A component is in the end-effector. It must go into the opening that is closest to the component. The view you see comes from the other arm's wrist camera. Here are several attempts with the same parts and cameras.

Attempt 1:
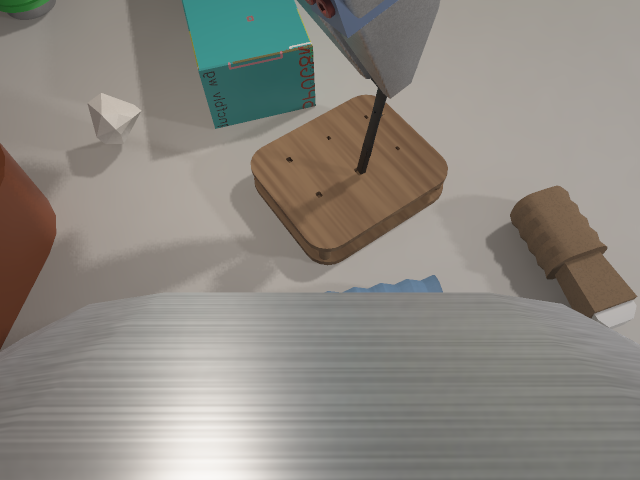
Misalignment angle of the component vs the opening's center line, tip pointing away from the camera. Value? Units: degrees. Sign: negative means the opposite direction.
-6
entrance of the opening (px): (359, 170)

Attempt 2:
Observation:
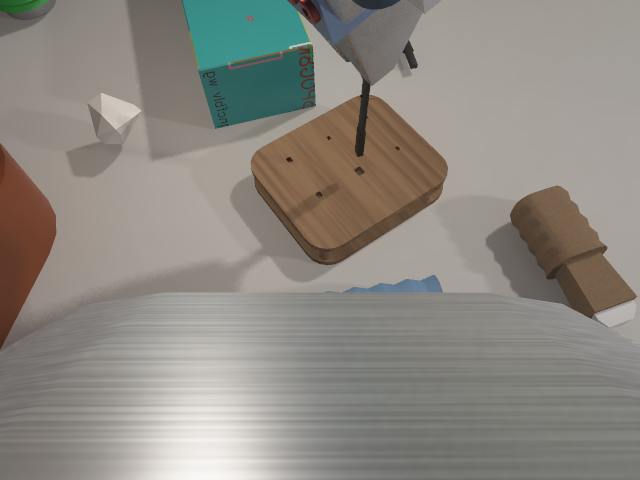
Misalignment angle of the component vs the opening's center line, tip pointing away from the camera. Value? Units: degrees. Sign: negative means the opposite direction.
1
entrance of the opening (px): (359, 170)
